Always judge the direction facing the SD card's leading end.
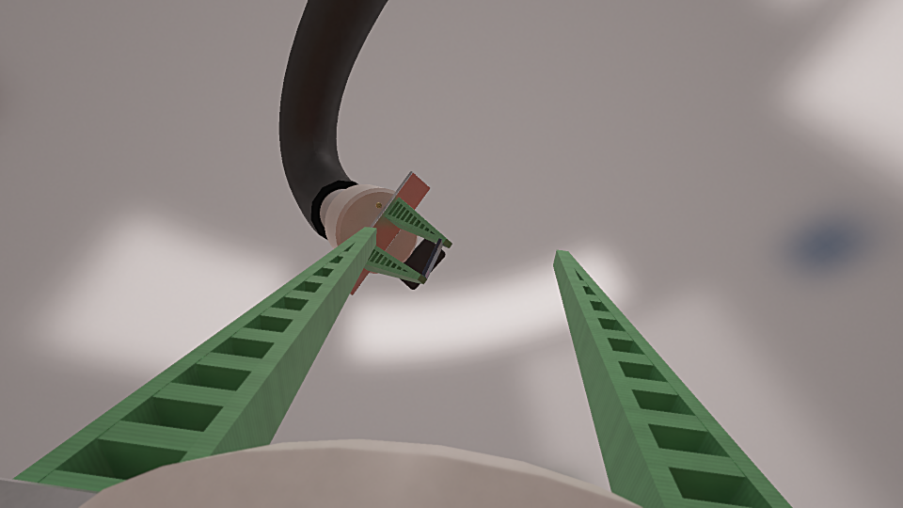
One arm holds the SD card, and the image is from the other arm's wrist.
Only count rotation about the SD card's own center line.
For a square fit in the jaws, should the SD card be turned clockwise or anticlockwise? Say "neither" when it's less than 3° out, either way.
clockwise
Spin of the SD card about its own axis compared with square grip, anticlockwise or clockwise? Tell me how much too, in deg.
10° anticlockwise
